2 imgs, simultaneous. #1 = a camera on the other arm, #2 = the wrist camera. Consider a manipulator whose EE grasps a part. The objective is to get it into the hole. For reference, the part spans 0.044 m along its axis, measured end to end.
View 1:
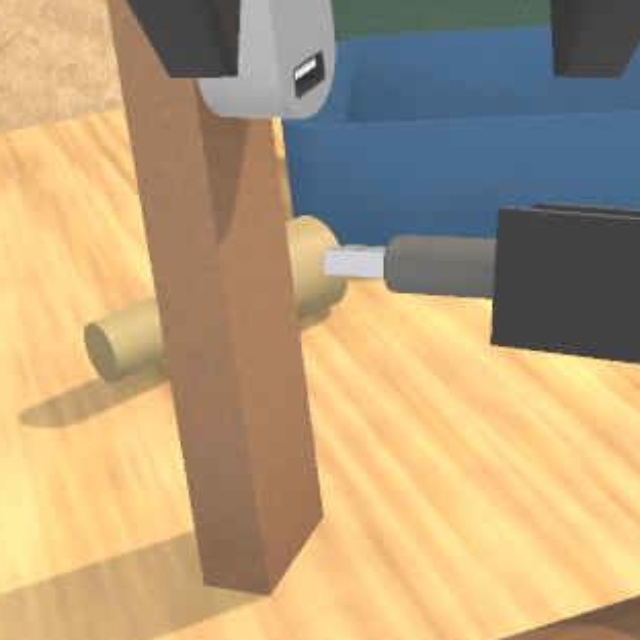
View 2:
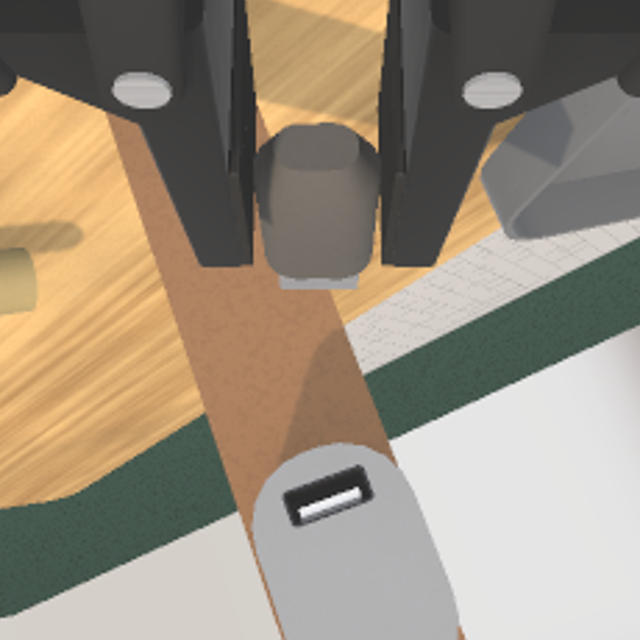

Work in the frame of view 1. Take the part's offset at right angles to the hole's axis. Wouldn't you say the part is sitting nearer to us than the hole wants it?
No
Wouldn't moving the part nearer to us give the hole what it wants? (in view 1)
Yes
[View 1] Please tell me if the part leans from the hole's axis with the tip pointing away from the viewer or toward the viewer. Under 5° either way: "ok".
ok
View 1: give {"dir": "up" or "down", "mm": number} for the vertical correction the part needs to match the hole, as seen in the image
{"dir": "up", "mm": 33.2}
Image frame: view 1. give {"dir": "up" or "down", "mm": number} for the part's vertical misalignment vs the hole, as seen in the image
{"dir": "down", "mm": 33.2}
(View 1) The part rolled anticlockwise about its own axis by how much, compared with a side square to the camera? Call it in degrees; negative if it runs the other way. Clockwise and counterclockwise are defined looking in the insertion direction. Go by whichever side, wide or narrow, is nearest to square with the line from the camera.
+5.6
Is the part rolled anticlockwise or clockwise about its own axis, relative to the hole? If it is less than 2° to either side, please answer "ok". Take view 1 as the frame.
clockwise
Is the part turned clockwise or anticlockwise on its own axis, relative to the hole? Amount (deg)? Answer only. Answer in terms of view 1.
clockwise, 19.9°
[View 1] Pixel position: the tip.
(336, 259)
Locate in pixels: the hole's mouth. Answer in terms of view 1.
(309, 74)
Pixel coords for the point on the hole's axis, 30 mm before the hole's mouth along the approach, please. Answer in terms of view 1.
(467, 75)
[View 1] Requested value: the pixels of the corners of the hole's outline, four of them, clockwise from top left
(294, 71), (321, 52), (324, 77), (297, 97)
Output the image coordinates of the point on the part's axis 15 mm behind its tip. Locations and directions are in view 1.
(414, 264)
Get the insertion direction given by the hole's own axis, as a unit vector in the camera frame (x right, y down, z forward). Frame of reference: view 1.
[-0.93, -0.02, 0.35]
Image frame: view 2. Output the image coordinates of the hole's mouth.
(328, 496)
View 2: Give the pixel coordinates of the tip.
(319, 276)
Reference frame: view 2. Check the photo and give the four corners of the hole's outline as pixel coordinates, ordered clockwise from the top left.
(284, 495), (360, 467), (371, 497), (295, 525)
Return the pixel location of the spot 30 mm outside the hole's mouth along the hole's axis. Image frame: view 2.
(328, 462)
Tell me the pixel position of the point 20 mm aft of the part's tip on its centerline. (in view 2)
(318, 227)
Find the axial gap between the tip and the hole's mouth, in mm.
5.7 mm
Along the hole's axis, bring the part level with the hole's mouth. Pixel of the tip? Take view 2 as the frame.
(319, 288)
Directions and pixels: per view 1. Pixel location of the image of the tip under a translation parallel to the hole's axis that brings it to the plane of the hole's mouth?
(307, 257)
